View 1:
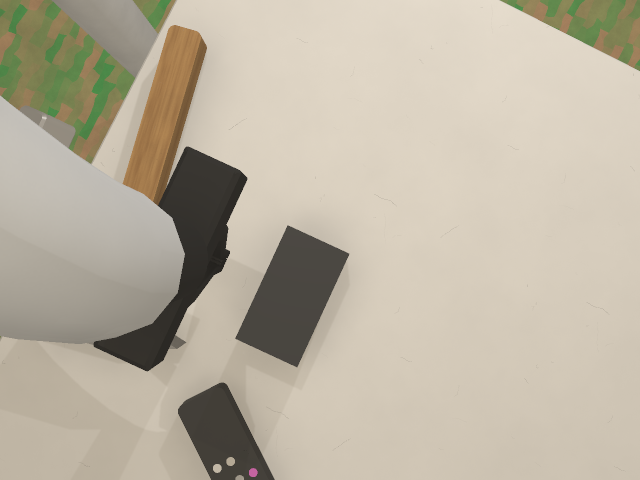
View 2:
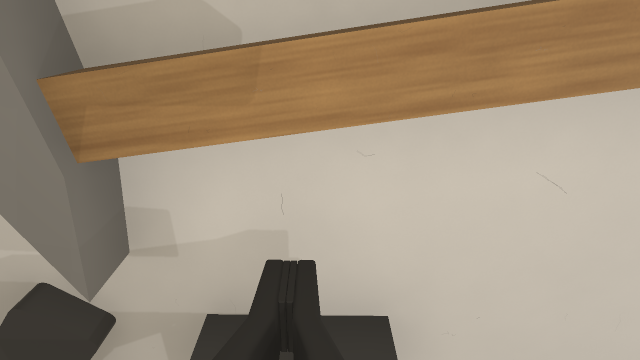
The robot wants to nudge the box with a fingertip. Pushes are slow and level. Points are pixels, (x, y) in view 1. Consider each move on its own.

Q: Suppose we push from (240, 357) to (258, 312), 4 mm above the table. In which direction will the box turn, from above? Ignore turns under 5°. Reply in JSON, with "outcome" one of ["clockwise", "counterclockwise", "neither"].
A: {"outcome": "clockwise"}

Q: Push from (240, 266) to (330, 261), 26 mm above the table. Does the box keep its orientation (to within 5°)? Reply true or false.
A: false

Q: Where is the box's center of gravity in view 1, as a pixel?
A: (294, 293)

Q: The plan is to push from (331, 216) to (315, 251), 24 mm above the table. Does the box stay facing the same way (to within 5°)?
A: Yes

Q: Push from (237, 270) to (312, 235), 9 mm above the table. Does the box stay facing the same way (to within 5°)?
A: No

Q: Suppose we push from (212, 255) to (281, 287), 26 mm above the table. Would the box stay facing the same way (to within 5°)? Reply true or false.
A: true

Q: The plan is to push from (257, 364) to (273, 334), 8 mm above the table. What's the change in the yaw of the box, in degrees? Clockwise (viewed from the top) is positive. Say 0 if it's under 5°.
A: 0

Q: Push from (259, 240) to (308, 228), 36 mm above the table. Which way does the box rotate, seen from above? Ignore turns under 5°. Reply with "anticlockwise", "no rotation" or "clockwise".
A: clockwise

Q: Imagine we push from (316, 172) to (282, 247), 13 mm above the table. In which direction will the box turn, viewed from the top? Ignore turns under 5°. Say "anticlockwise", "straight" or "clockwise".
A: anticlockwise

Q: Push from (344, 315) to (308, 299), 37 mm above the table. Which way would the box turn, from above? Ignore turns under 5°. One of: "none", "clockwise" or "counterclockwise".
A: none

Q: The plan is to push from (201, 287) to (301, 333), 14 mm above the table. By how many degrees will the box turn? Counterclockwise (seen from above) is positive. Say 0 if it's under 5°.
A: 49

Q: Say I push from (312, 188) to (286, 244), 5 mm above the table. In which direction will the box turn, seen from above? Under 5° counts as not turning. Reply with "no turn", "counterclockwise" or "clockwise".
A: counterclockwise
